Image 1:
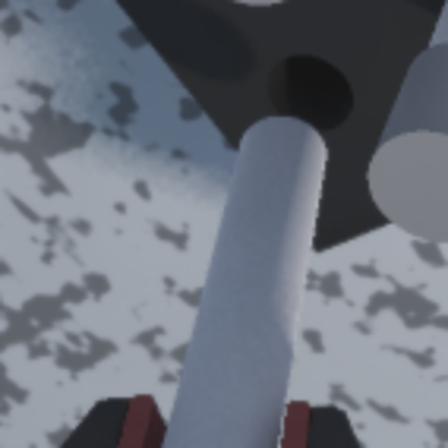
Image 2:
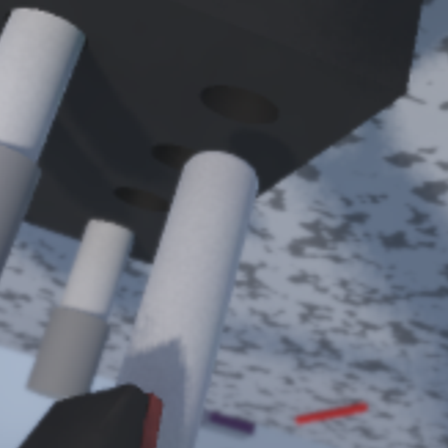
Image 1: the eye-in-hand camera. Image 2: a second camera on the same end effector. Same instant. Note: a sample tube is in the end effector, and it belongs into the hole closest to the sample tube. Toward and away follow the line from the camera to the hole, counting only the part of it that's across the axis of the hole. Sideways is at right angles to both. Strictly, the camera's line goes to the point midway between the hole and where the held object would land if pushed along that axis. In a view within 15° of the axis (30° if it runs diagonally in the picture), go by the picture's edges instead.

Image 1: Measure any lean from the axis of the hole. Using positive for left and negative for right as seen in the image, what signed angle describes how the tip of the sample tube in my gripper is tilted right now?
12°

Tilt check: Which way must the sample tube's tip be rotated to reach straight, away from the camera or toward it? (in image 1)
The tip must be rotated 4° away from the camera.
